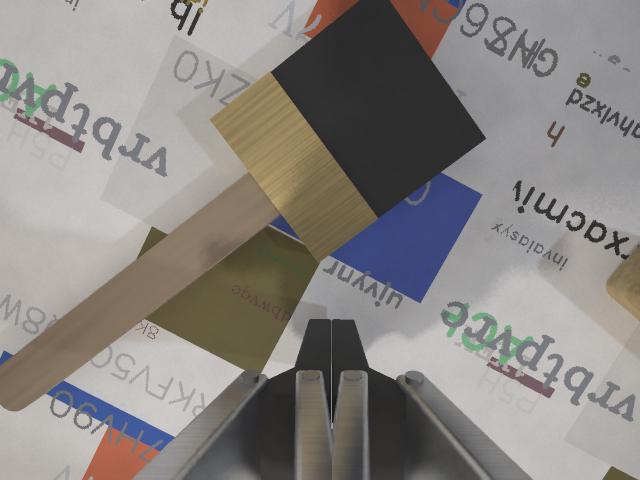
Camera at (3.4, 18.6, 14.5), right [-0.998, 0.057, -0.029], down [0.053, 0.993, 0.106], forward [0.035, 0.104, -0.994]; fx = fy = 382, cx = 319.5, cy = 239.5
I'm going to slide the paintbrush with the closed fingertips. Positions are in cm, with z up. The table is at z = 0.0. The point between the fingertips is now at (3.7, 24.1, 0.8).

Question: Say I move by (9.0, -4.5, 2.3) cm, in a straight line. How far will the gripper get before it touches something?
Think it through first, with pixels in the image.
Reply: Path of the gripper's tip: (331, 349) to (33, 250)
Height above the table: 0.8 cm to 3.1 cm
Nothing is in the way.
Answer: All the way

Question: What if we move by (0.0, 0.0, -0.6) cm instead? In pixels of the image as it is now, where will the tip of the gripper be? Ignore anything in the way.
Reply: (331, 343)
